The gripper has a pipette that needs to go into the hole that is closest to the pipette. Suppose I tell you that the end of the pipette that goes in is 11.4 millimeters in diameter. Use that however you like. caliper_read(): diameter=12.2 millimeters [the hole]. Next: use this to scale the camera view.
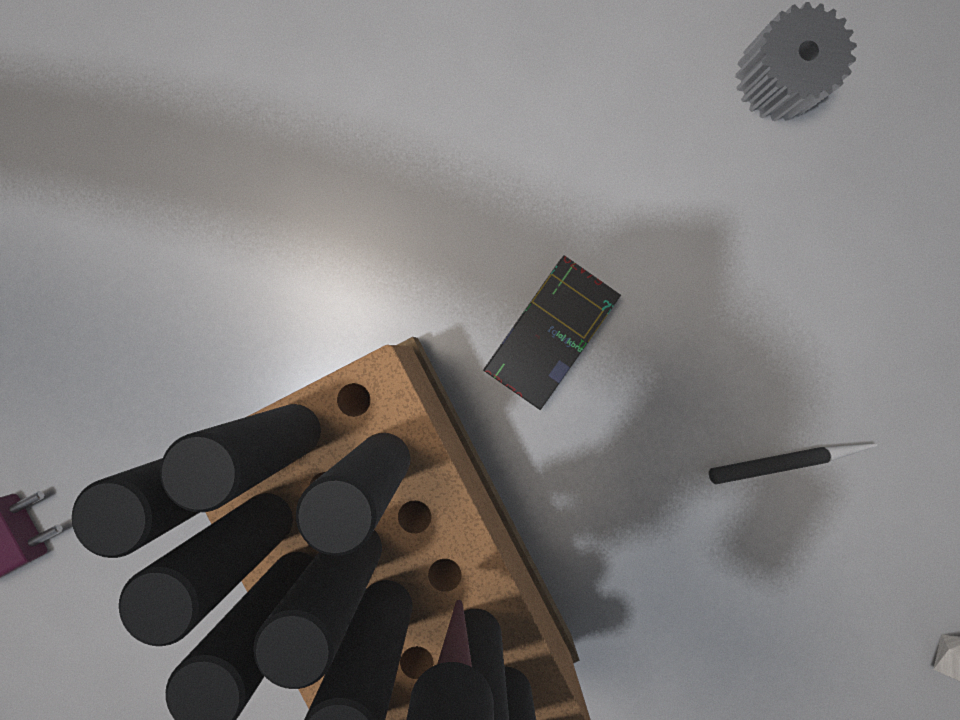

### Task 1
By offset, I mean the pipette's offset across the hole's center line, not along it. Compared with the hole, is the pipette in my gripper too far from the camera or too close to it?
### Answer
It's too close to the camera.
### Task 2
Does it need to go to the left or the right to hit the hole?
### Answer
left
